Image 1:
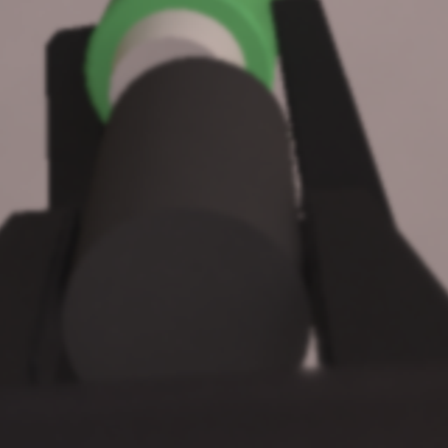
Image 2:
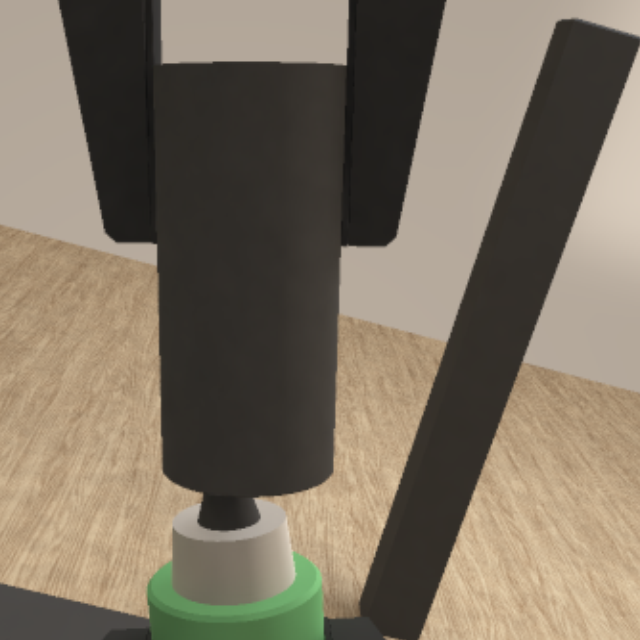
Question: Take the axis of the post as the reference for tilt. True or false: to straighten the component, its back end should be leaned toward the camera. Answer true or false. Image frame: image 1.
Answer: false
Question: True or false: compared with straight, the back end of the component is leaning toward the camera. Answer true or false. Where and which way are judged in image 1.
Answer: true
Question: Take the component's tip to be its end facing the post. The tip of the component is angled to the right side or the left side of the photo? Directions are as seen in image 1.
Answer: It is angled to the left side.
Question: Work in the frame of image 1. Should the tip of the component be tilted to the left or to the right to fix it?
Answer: The tip should be tilted to the right.
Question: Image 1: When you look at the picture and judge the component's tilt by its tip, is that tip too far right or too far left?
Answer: The tip is too far left.
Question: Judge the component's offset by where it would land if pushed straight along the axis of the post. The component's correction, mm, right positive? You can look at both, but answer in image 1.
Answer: -3.9 mm
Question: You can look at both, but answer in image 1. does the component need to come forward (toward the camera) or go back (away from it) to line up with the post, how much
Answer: forward, 1.8 mm
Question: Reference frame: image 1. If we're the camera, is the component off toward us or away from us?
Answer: away from us
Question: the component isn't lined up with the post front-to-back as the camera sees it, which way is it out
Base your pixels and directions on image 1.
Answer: back, away from the camera
